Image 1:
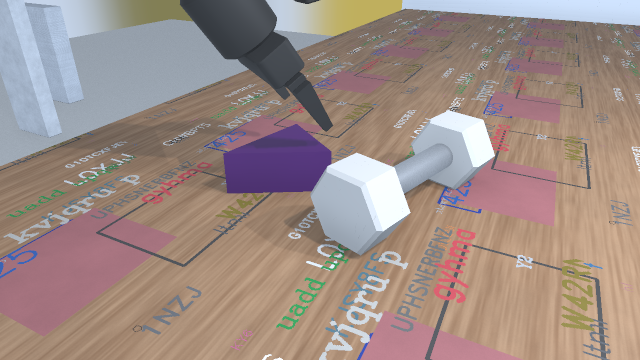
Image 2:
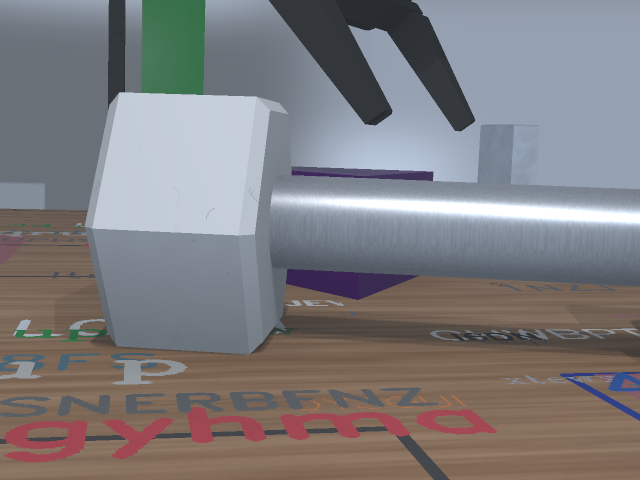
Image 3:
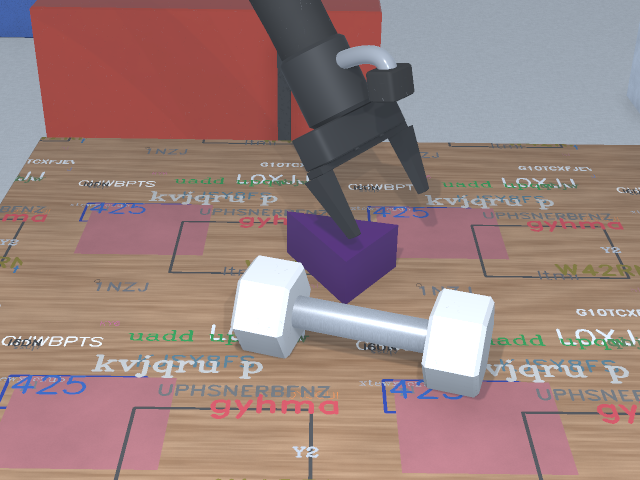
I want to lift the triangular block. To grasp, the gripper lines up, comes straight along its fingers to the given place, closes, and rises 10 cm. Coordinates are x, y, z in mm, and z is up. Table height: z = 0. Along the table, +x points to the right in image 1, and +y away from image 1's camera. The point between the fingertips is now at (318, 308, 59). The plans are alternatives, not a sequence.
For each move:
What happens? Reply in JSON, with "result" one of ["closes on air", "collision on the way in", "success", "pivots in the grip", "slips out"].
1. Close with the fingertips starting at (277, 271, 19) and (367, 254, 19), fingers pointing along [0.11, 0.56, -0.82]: {"result": "collision on the way in"}
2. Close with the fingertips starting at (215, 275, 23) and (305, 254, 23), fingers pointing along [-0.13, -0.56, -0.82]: {"result": "collision on the way in"}
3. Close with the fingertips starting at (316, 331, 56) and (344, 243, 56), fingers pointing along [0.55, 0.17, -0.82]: {"result": "closes on air"}
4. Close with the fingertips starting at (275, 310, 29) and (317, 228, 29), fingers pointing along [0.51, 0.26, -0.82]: {"result": "success"}
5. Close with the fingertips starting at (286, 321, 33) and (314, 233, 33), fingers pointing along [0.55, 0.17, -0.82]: {"result": "success"}
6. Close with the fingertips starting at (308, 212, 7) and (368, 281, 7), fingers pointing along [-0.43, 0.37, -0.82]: {"result": "collision on the way in"}
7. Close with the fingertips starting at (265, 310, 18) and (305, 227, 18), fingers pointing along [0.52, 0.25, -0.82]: {"result": "success"}
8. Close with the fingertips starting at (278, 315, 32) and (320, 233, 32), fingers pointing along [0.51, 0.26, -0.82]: {"result": "success"}
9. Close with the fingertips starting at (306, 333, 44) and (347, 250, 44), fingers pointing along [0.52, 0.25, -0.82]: {"result": "closes on air"}
